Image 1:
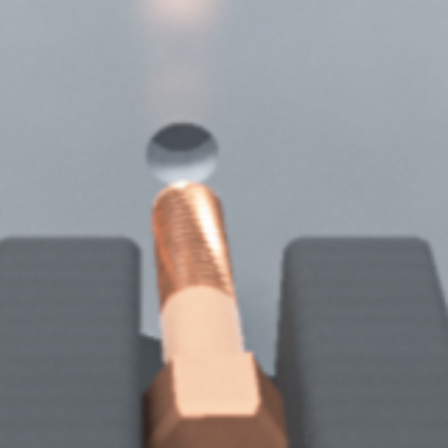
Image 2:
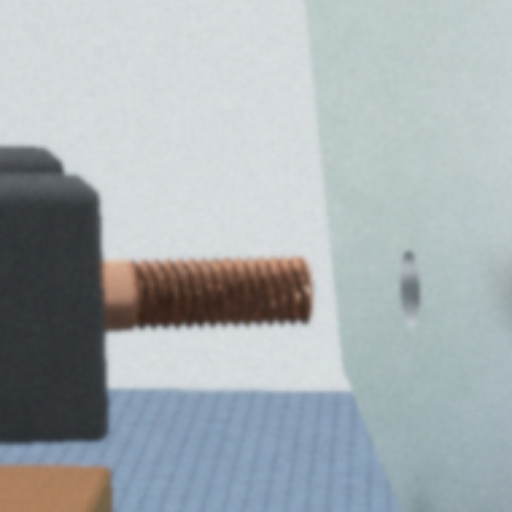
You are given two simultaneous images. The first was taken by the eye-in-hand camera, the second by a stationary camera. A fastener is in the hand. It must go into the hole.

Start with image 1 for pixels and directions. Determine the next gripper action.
It's lined up and straight, so push it straight in.

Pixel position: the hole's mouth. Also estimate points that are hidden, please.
x=182, y=154

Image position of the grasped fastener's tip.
x=186, y=210

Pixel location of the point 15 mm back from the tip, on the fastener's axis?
x=199, y=320

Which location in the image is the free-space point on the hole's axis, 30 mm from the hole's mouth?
x=195, y=372

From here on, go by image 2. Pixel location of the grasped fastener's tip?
x=305, y=290

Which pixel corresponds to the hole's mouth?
x=409, y=288

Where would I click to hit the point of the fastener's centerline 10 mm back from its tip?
x=185, y=293

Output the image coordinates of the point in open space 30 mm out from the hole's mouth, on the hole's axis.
x=44, y=295

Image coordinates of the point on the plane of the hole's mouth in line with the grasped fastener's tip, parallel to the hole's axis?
x=410, y=288

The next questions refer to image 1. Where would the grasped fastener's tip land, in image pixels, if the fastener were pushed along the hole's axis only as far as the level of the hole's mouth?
x=183, y=154
